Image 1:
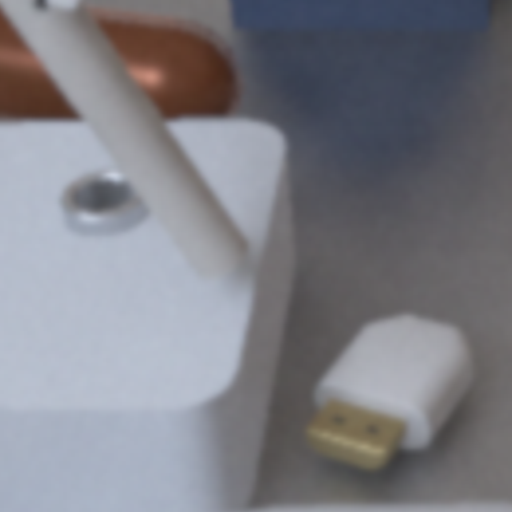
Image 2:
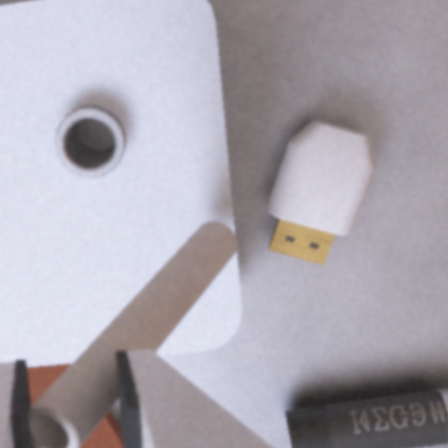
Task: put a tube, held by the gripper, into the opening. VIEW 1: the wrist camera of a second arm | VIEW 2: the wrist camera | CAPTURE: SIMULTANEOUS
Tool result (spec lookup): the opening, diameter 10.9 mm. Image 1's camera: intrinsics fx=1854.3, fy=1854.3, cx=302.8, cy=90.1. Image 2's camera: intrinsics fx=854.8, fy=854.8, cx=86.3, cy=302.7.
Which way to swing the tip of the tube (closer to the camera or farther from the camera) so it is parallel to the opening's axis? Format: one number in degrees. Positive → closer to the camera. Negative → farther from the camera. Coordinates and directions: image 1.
0

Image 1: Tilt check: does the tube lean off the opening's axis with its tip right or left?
right

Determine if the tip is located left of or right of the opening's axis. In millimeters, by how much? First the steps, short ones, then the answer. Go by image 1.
Tip at [222, 256], opening at [103, 192]
Gap along the axis ≈ 3.3 mm
Pushed straight in, it lands at [224, 273]
Its miss has a component of 107.8 px right
Scale that way ≈ 6.0 px/mm
Offset = 107.8 / 6.0 = 18.0 mm
Answer: right, 18.0 mm

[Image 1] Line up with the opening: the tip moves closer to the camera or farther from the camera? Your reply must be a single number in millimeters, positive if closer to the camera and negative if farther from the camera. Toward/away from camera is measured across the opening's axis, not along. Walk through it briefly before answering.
Image 1: tip at [222, 256], opening at [103, 192]
Image 2: tip at [215, 241], opening at [89, 144]
Let g be the gap along the axis, d the offset away from image 1's camera, and s the offset to the right in image 1
s ≈ 18.0 mm
In image 1 it looks -13.2 mm out along the axis: 0.85 g + 0.53 d - 0.02 s = -13.2
In image 2 it looks 34.3 mm across the axis (right is positive): -0.8 d + 0.6 s = 34.3
Solving: g = 3.2 mm, d = -29.4 mm
Answer: -29.4
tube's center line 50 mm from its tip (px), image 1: [54, 22]
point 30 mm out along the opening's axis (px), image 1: [79, 41]
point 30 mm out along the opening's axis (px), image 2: [71, 174]
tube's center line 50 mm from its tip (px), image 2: [113, 360]
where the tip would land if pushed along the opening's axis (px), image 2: [215, 237]
